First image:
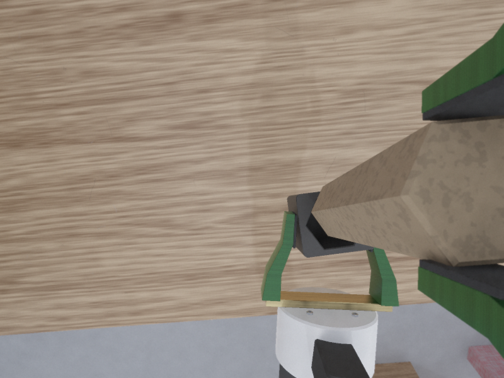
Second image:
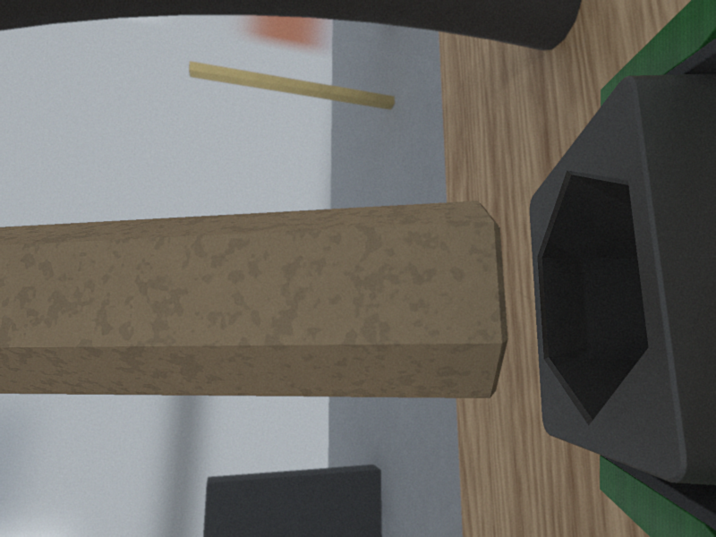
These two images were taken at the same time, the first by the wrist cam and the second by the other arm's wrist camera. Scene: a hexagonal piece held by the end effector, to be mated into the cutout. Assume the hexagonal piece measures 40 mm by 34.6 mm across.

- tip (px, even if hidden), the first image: (339,209)
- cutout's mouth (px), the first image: (335,221)
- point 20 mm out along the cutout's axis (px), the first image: (343,223)
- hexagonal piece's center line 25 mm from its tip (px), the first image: (348,208)
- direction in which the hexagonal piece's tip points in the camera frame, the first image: [0.04, 0.10, 0.99]
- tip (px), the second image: (489,295)
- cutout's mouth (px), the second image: (577,289)
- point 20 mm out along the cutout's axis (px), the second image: (462,286)
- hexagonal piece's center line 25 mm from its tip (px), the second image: (366,297)
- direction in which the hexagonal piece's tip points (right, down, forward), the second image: [0.99, -0.03, -0.14]
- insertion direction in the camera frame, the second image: [1.00, 0.02, -0.09]
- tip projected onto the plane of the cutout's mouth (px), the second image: (557,296)
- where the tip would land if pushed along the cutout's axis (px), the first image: (334,209)
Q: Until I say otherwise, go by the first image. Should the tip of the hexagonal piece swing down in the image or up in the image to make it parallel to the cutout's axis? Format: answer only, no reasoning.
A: up
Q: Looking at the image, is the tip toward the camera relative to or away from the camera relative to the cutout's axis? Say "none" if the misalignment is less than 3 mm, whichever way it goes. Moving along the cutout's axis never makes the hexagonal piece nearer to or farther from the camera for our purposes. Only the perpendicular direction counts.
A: none
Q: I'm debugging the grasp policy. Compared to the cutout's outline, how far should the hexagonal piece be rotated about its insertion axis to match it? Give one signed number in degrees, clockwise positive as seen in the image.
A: -3°
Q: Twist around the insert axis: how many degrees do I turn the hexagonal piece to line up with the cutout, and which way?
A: 3°, counterclockwise
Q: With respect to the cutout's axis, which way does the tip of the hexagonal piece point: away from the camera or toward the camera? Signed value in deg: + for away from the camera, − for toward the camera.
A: +3
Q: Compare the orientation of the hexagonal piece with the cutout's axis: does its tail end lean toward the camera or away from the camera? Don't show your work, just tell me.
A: toward
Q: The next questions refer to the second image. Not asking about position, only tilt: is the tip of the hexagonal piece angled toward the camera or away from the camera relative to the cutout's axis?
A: toward
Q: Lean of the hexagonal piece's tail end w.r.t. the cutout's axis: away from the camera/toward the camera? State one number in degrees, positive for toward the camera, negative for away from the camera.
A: -3
